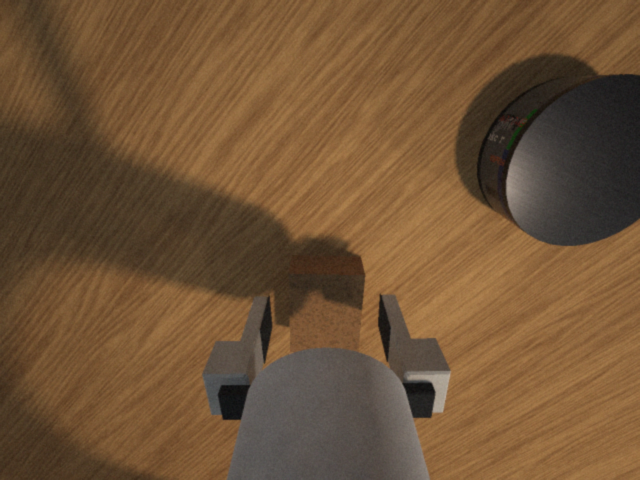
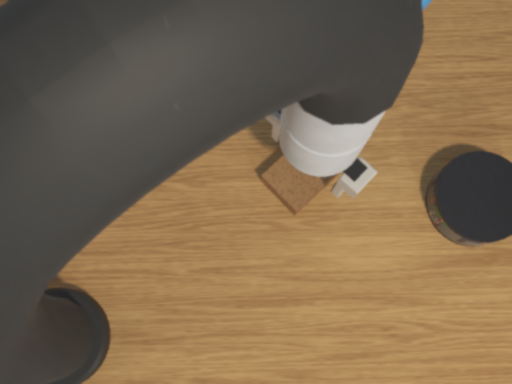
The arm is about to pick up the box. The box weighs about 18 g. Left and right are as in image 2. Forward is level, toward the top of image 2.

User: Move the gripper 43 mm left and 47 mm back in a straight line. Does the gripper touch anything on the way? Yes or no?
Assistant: No
